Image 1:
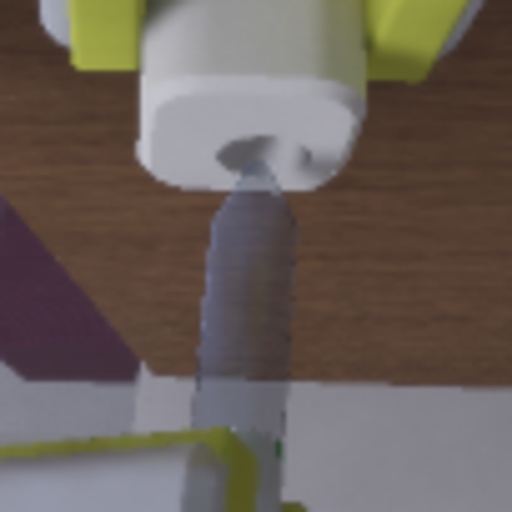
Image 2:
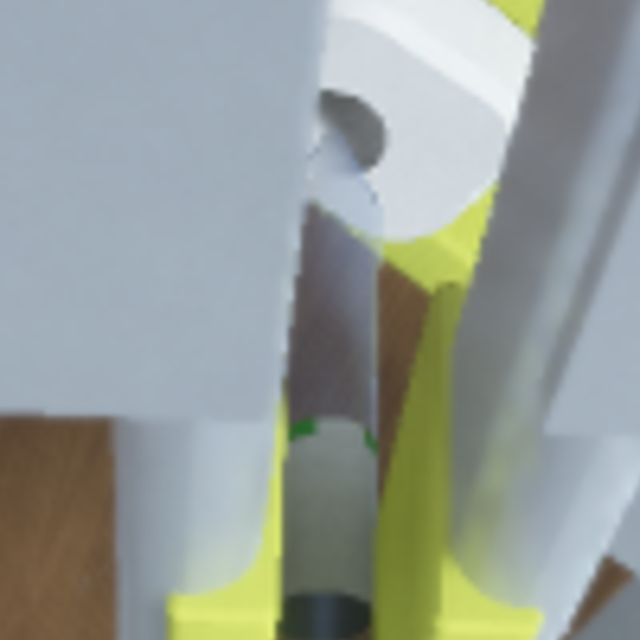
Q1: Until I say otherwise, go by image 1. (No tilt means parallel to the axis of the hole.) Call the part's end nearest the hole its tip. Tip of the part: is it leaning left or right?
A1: Right.
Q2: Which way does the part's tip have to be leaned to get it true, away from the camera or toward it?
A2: Toward
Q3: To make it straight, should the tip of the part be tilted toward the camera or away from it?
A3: The tip should be tilted 10° toward the camera.
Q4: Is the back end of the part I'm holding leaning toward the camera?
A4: Yes.
